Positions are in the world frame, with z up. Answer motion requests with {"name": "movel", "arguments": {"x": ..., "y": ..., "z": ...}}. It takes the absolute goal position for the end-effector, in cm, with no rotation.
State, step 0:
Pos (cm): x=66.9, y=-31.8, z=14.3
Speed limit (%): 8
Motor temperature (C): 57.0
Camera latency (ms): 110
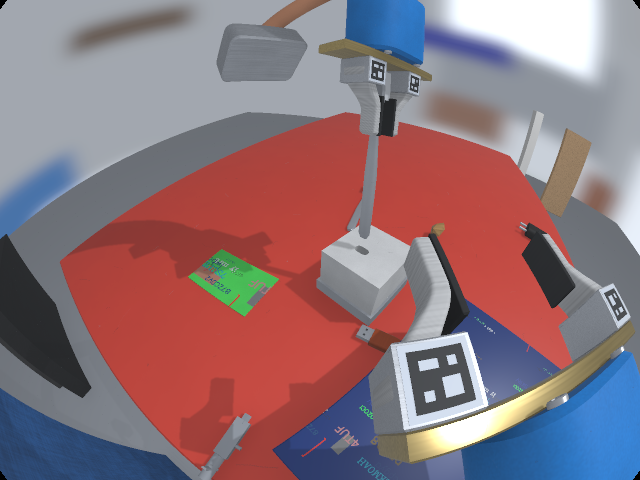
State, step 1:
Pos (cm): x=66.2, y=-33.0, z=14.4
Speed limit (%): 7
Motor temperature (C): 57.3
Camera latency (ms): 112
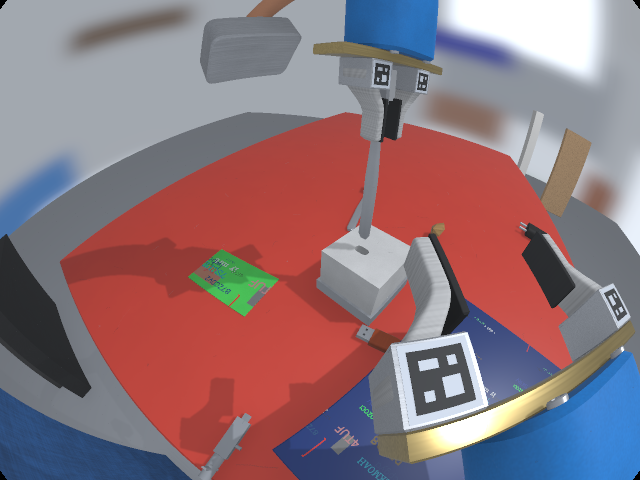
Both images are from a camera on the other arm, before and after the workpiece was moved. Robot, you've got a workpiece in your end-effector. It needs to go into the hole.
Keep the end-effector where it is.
{"name": "movel", "arguments": {"x": 66.2, "y": -33.0, "z": 14.4}}

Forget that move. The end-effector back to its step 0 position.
{"name": "movel", "arguments": {"x": 66.9, "y": -31.8, "z": 14.3}}
